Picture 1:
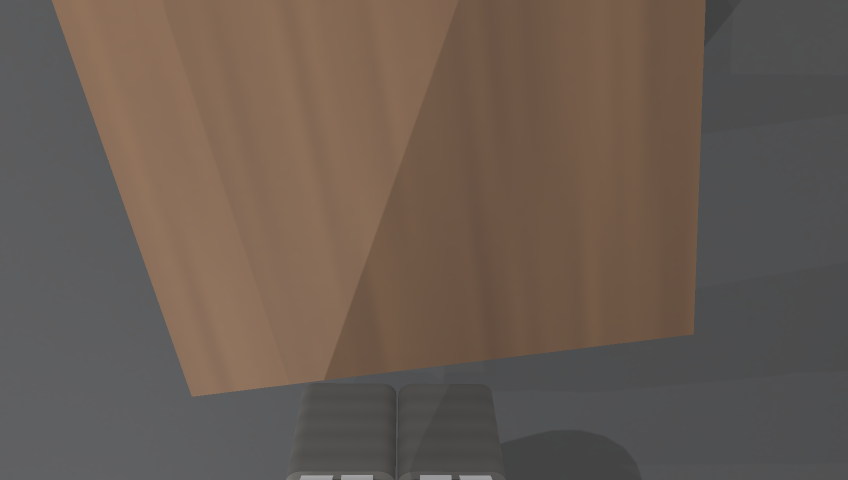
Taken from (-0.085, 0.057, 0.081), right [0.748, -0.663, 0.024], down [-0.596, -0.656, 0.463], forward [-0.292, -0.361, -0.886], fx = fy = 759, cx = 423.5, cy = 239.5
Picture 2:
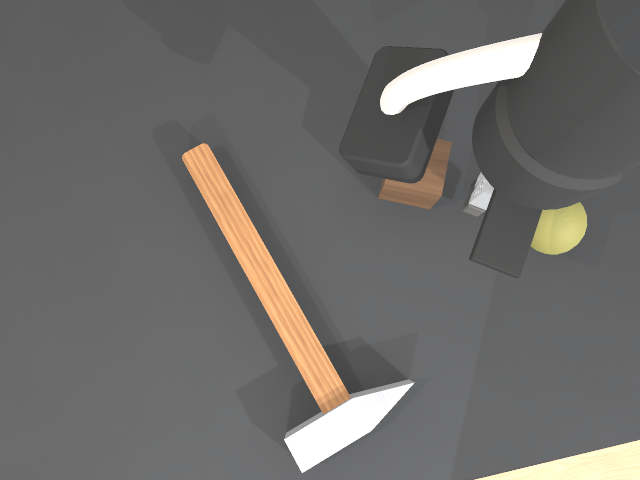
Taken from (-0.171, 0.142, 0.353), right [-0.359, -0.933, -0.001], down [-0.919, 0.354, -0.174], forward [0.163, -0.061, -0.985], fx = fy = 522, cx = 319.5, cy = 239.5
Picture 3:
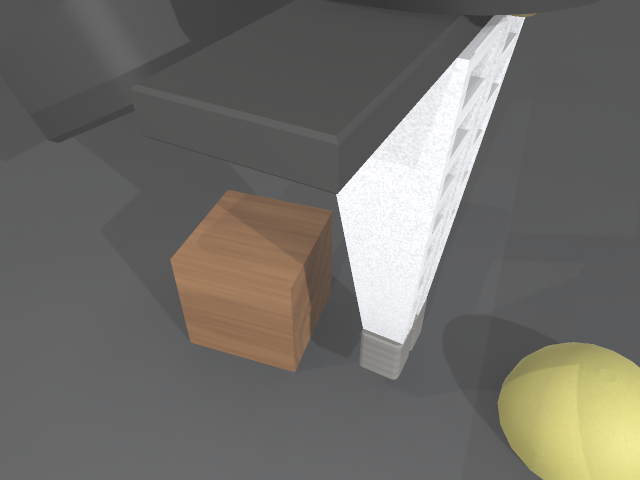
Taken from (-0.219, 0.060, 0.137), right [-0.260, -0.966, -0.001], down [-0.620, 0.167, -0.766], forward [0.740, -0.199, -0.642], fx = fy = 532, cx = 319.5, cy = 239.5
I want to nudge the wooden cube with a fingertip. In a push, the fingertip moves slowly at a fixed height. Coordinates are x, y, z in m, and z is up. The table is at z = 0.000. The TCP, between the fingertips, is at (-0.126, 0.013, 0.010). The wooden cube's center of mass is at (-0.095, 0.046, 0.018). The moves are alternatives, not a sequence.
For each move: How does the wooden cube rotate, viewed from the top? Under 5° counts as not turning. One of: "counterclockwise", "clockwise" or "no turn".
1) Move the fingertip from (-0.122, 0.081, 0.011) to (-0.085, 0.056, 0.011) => clockwise
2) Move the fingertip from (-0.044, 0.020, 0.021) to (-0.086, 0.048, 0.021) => counterclockwise
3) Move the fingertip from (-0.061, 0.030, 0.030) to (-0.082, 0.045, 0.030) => counterclockwise
